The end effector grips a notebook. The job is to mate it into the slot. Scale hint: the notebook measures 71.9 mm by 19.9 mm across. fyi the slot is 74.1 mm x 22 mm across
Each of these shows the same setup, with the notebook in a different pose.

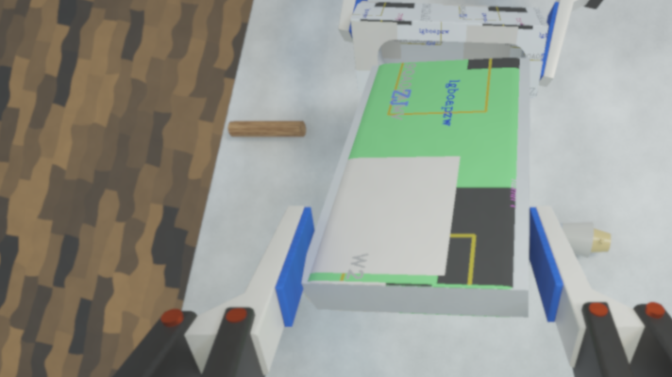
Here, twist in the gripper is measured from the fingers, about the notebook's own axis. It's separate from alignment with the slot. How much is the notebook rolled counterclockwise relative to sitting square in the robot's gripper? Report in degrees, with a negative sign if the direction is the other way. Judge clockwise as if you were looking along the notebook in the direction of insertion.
10
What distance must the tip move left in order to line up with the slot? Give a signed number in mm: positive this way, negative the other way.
-1.0
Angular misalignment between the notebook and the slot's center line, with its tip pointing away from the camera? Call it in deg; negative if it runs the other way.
-13
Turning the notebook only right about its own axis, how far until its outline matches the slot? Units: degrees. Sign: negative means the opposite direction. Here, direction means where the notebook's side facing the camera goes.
9
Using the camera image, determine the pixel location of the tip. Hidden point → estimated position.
[450, 78]
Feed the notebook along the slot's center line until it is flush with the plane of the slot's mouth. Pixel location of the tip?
[450, 58]

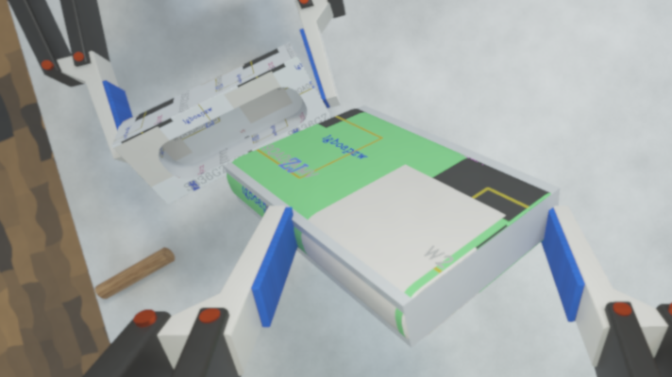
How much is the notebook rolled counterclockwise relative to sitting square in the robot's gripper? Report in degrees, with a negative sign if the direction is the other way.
8
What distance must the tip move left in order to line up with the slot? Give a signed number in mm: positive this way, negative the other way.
28.2
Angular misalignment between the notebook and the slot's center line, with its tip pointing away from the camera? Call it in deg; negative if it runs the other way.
1
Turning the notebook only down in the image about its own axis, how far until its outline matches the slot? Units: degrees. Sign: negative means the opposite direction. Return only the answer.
14
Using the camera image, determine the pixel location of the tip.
[304, 150]
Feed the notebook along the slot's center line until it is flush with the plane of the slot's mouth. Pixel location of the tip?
[293, 121]

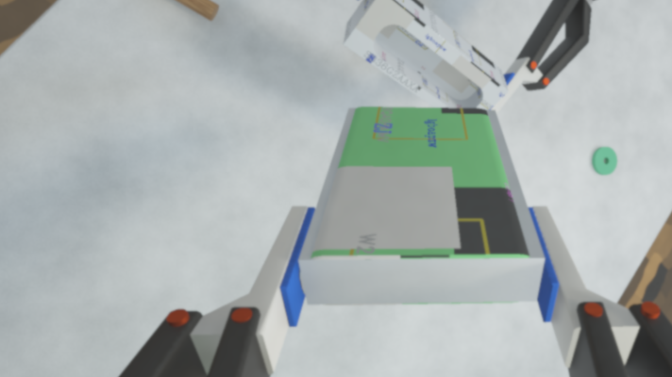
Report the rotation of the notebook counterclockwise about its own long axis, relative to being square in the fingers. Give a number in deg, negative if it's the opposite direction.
0
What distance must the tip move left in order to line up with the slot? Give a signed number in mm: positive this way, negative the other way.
-8.1
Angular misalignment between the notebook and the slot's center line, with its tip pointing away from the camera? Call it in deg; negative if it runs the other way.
10
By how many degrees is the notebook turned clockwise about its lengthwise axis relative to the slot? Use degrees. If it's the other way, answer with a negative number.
-38
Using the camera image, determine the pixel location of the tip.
[421, 125]
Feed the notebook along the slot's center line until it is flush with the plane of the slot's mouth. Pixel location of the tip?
[417, 72]
